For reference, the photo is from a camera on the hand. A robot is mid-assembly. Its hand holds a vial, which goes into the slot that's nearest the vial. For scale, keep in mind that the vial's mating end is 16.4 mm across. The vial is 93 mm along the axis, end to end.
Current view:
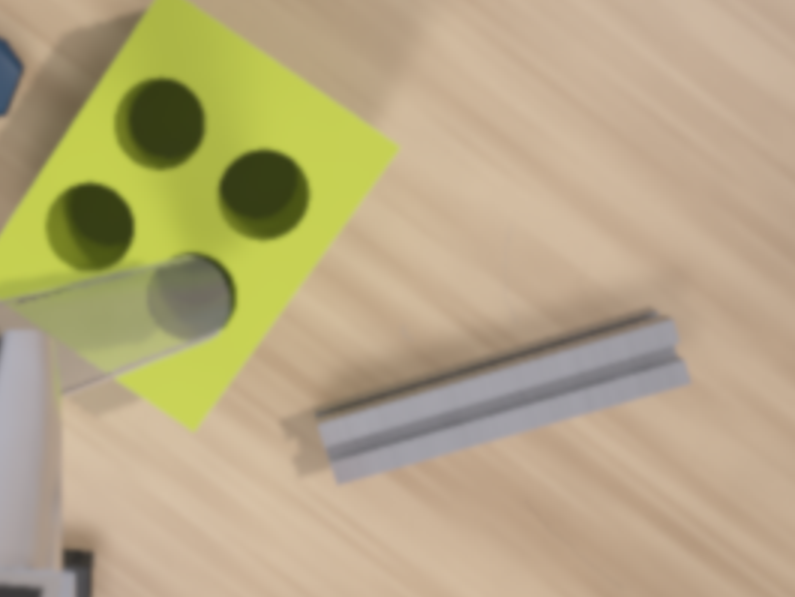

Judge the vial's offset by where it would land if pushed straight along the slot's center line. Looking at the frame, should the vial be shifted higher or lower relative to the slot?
Lower
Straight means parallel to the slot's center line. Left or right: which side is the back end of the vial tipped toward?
Left
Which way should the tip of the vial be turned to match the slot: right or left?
Left
